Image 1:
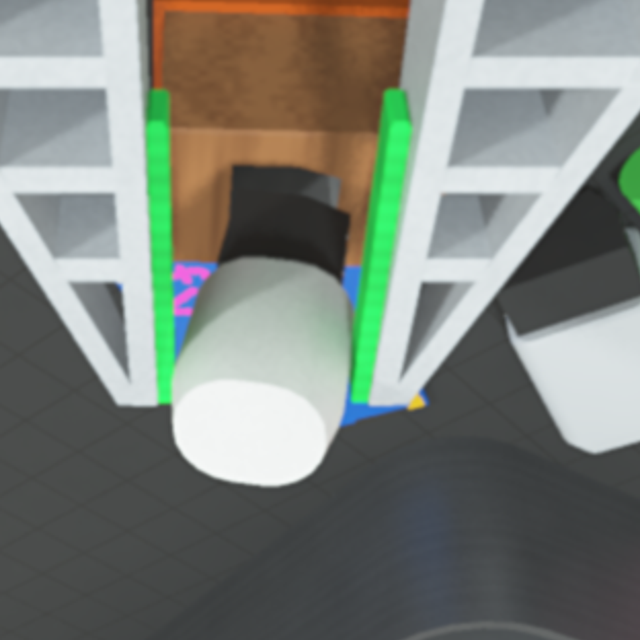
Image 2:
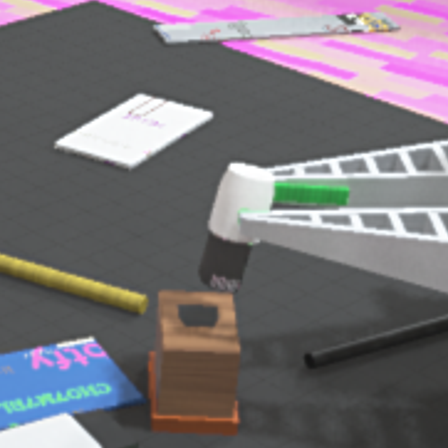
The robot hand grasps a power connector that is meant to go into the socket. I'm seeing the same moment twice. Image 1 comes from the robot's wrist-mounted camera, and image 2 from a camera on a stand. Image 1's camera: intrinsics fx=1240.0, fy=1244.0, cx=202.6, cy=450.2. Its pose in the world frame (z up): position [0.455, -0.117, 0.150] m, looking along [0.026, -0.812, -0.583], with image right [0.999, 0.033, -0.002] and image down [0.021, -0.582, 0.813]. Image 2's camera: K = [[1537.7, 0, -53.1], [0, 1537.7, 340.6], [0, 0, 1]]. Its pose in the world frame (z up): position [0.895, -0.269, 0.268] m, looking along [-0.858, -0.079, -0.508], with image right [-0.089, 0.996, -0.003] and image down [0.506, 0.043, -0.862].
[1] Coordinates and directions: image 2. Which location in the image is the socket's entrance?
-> (198, 315)
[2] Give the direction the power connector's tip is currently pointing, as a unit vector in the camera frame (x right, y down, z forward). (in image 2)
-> [-0.21, 0.91, 0.35]
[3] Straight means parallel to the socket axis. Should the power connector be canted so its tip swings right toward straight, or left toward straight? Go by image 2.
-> Right
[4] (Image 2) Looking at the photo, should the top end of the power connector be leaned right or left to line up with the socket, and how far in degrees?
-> Left, 10°
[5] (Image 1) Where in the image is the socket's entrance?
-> (283, 203)
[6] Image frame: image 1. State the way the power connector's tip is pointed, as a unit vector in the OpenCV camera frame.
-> [0.17, -0.67, 0.73]
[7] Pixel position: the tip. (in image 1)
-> (291, 237)
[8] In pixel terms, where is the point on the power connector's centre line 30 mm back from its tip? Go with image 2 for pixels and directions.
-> (246, 192)
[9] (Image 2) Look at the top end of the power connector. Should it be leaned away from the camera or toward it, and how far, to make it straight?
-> Toward the camera, 11 degrees
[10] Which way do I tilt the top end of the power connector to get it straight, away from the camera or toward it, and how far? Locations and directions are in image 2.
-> Toward the camera, 11 degrees
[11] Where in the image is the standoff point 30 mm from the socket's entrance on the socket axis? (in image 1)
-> (292, 383)
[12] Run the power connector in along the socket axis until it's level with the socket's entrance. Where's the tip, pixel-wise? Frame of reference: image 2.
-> (216, 316)
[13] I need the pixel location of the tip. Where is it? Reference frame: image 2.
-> (219, 283)
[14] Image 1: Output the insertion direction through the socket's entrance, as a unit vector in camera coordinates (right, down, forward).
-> [0.00, -0.81, 0.58]
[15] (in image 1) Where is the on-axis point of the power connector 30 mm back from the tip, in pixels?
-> (257, 393)
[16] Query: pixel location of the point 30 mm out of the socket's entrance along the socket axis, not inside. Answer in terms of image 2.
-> (206, 230)
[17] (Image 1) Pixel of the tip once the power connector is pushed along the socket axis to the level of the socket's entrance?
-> (288, 171)
